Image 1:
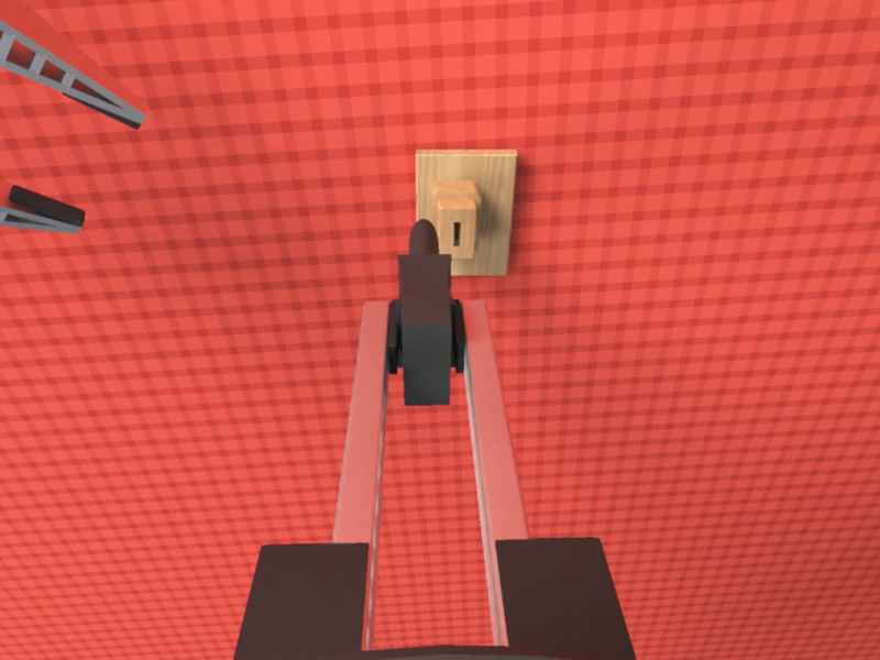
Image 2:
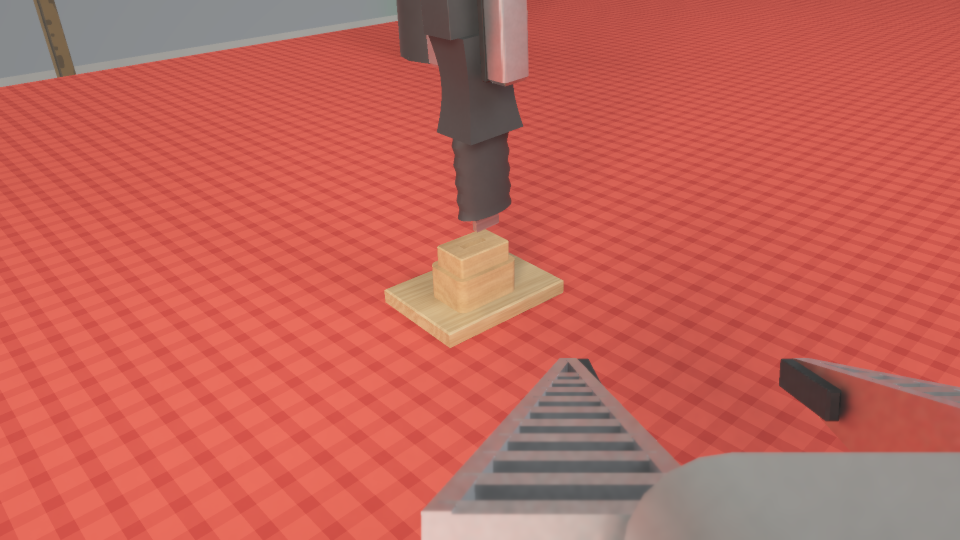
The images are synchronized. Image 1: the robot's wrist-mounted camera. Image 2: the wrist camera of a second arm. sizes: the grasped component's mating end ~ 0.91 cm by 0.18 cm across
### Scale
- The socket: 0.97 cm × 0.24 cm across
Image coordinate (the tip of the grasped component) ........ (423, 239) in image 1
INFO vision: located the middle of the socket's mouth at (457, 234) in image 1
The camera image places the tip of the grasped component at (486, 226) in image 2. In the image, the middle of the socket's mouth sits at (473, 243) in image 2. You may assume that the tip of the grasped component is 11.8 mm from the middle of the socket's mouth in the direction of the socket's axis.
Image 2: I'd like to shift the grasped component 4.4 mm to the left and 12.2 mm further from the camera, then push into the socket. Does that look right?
Not yet. Tilt the grasped component's rear end 2° to the right, pivoting on its tip. Then make that move, and push it straight in.
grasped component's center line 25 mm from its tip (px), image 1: (424, 273)
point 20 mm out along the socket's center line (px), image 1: (460, 262)
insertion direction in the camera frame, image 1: [-0.03, -0.59, 0.81]
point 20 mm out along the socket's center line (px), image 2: (471, 187)
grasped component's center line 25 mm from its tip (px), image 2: (481, 151)
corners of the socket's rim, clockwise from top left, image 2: (459, 246), (481, 237), (486, 240), (464, 248)
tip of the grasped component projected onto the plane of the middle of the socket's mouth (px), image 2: (486, 260)
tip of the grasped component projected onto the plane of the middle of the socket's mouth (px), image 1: (423, 223)

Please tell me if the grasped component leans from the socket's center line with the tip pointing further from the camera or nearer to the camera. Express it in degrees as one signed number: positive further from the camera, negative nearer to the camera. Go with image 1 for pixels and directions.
+3
